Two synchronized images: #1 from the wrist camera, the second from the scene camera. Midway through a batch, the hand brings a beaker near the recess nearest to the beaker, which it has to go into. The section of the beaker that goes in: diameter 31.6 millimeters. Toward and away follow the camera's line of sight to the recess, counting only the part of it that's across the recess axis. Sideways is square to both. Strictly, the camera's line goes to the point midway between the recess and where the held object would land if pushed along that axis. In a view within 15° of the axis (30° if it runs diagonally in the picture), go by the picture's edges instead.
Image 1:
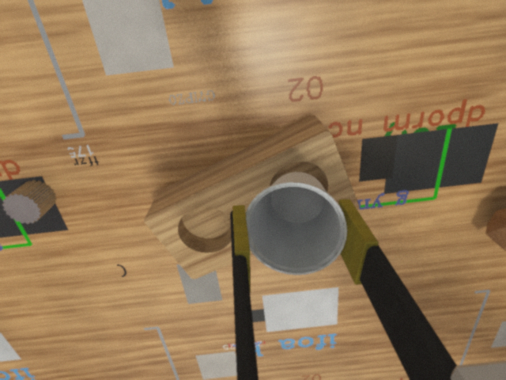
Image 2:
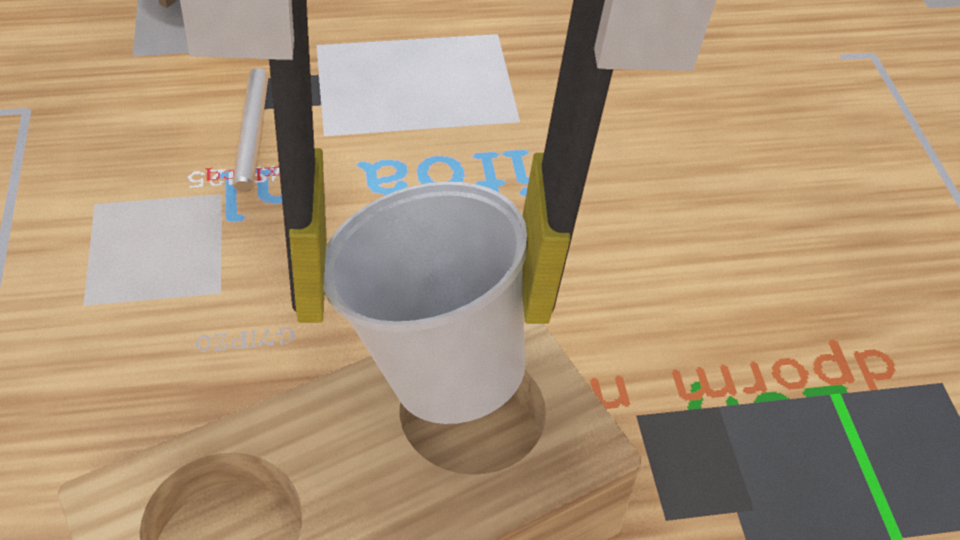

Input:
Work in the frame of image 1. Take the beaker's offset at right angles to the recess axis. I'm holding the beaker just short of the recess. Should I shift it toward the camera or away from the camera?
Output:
I should shift it away from the camera.
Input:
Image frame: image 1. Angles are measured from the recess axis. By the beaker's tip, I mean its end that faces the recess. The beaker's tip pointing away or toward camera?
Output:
away
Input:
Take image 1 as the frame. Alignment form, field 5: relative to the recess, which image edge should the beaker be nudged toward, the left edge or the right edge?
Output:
Right edge
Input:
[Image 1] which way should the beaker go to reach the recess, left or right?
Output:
right
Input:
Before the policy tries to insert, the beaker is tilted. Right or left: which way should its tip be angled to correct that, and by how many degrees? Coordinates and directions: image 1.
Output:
Left, 9.1 degrees
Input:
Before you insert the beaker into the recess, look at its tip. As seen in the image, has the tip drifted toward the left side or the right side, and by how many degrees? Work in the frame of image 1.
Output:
The right side, 9.1 degrees
